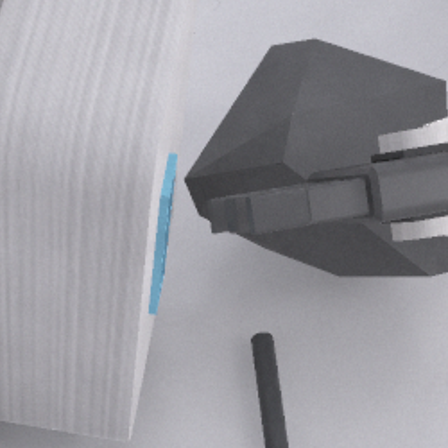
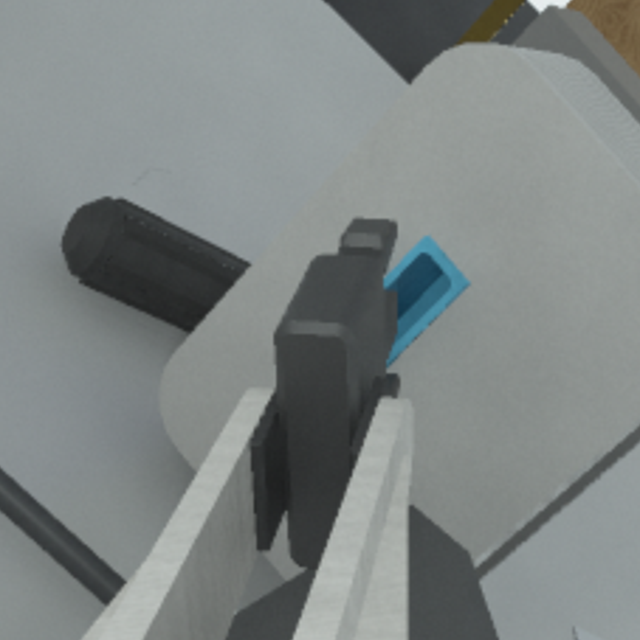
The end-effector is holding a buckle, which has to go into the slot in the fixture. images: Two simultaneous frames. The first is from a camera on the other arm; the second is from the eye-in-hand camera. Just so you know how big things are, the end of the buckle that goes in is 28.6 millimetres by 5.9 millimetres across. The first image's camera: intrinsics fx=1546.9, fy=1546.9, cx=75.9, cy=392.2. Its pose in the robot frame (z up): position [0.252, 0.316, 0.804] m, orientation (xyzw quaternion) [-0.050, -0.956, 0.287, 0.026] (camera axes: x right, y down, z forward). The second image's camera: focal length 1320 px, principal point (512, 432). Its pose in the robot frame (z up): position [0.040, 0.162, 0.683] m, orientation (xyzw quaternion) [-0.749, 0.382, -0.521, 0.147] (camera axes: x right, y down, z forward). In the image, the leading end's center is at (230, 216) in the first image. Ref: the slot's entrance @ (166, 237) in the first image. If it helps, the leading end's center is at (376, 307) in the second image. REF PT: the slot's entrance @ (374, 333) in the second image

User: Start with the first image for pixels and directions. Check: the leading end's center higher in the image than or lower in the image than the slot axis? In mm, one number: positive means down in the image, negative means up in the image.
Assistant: -5.2
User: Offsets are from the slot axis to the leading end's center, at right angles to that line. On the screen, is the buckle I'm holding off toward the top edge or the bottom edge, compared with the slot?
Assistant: top
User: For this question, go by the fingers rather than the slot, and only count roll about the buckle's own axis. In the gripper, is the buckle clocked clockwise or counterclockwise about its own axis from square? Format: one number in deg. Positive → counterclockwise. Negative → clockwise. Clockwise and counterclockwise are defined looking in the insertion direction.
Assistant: 1
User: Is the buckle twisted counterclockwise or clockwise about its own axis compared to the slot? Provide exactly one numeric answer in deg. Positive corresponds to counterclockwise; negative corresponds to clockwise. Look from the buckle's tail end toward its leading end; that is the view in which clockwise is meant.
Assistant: 40
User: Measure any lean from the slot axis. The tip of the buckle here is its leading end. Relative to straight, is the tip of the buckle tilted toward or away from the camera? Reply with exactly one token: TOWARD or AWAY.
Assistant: TOWARD
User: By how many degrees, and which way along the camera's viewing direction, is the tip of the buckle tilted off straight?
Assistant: 17° toward the camera
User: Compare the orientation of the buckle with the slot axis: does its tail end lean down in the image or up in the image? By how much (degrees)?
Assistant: 18° up
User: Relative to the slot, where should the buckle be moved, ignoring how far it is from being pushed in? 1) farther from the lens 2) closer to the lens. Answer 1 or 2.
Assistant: 1
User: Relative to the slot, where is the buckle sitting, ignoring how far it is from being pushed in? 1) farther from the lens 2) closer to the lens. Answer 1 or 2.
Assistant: 2
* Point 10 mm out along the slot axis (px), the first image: (225, 247)
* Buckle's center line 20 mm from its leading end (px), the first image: (344, 196)
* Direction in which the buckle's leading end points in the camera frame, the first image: [-0.97, 0.18, -0.16]
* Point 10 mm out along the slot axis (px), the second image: (340, 343)
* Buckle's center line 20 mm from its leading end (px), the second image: (350, 377)
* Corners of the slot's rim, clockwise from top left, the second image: (424, 248), (454, 283), (326, 414), (298, 380)
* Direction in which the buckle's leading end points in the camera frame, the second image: [0.08, -0.51, 0.86]
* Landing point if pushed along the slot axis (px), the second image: (409, 299)
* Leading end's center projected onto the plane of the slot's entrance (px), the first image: (170, 207)
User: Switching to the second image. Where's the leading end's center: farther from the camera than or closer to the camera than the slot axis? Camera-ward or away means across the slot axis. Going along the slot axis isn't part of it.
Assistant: Closer
